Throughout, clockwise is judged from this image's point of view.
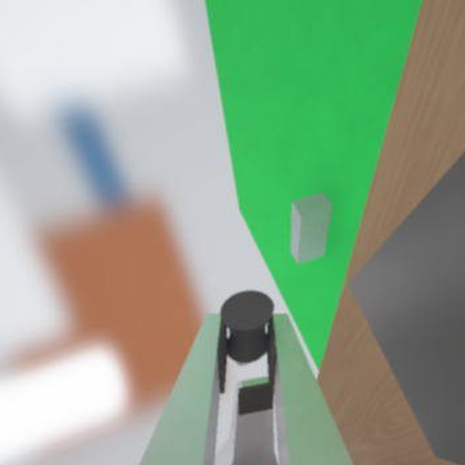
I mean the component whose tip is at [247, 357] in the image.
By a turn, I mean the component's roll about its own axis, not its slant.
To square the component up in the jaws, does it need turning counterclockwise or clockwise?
Clockwise
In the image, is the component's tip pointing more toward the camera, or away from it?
Away
